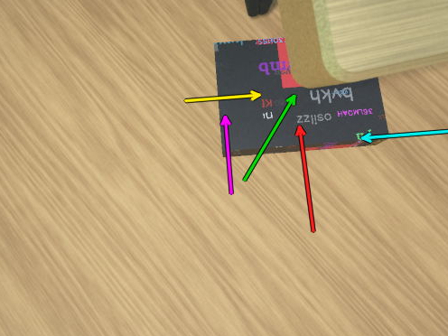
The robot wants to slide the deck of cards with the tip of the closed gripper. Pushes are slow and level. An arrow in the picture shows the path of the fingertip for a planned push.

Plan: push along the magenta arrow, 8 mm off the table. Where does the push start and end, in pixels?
From (231, 193) to (225, 116)

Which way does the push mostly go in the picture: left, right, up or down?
up

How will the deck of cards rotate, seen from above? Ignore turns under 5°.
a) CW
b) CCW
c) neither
a
